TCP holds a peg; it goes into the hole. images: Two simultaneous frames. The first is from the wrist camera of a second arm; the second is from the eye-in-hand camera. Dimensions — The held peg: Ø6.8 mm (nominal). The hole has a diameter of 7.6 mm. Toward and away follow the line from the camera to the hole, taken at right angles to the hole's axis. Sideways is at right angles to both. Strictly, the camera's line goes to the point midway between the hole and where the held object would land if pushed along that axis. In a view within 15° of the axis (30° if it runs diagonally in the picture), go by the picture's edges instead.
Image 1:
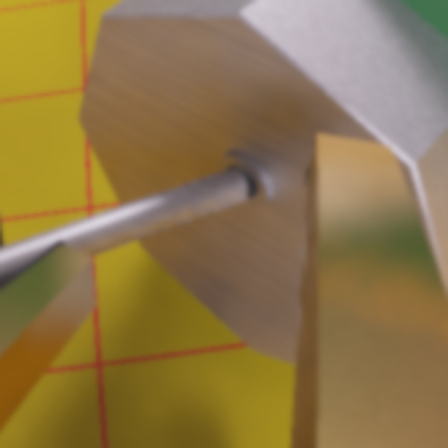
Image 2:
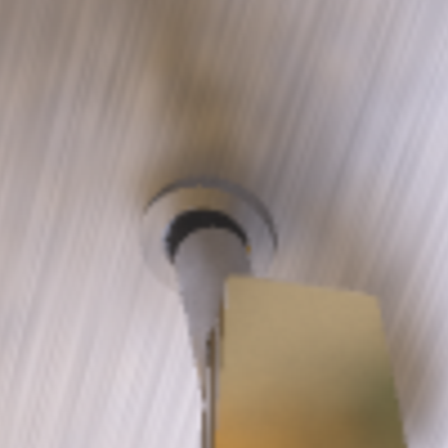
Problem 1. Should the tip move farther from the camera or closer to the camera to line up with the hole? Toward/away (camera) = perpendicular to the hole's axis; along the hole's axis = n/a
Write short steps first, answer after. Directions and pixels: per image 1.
Image 1: tip at [240, 183], hole at [241, 182]
Image 2: tip at [210, 258], hole at [205, 245]
Let g be the gap along the axis, d the offset away from image 1's camera, and s the offset downward in image 1
s ≈ 0.0 mm
In image 1 it looks 0.4 mm out along the axis: 0.85 g + 0.53 d = 0.4
In image 2 it looks 0.8 mm across the axis (right is positive): -0.86 d - 0.5 s = 0.8
Solving: g = 1.1 mm, d = -0.9 mm
=> farther

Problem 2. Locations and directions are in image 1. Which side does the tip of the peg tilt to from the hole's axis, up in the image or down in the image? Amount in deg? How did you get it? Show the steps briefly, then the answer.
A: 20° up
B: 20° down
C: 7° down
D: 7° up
Tip at [240, 183]
30 mm back along its center line: [104, 231]
If it were straight, that would be at [135, 281]
The difference has a component of 57.6 px up in the image
At about 5.63 px/mm, that's 57.6 / 5.63 = 10.2 mm
Its rear end leans asin(10.2 / 30) = 20° that way, so its tip points down in the image
=> B
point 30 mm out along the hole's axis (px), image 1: [137, 279]
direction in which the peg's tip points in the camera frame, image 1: [0.79, -0.30, 0.53]
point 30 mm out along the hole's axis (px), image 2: [135, 442]
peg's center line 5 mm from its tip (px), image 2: [215, 278]
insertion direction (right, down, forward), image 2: [0.20, -0.45, 0.87]
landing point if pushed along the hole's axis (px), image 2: [212, 252]
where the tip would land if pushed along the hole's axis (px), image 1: [243, 180]

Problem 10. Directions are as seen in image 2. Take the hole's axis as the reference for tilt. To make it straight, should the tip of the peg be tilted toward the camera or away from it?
The tip should be tilted 16° toward the camera.

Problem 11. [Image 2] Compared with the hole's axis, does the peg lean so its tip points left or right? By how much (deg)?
left, 12°

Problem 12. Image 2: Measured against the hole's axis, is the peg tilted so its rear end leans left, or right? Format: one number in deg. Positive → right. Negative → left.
12
